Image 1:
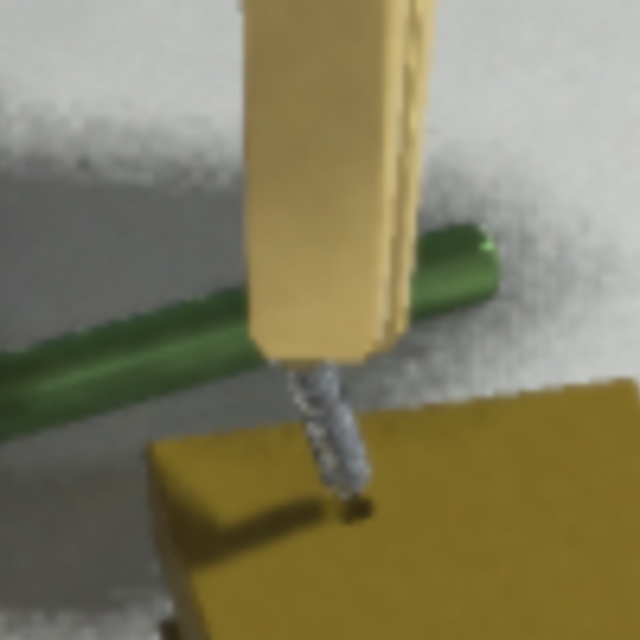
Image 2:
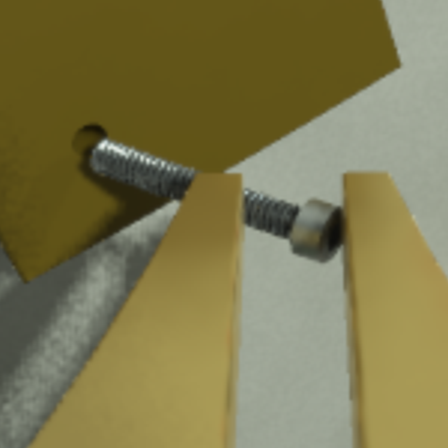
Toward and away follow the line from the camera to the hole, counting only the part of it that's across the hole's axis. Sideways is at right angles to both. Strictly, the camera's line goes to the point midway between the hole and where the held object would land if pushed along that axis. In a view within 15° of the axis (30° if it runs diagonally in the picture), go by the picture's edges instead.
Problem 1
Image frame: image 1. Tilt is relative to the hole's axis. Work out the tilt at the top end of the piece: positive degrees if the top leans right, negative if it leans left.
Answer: -6°
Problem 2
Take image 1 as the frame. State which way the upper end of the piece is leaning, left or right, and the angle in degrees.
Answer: Left, 6 degrees
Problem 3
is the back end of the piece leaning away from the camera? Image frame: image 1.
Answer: no
